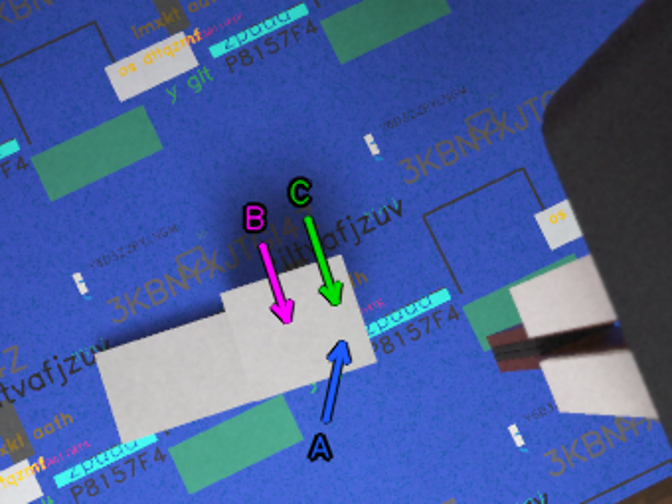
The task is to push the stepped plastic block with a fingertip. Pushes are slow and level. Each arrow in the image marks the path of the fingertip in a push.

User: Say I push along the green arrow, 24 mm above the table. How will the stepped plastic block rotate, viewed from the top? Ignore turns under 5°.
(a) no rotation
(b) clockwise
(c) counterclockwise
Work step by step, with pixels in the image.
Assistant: The push goes from [307, 219] to [335, 301].
In the image, it goes mostly down.
The center of mass is at [274, 342].
The push's line passes right of the center of mass.
Pushing down, right of the center of mass, turns it clockwise.
Answer: b
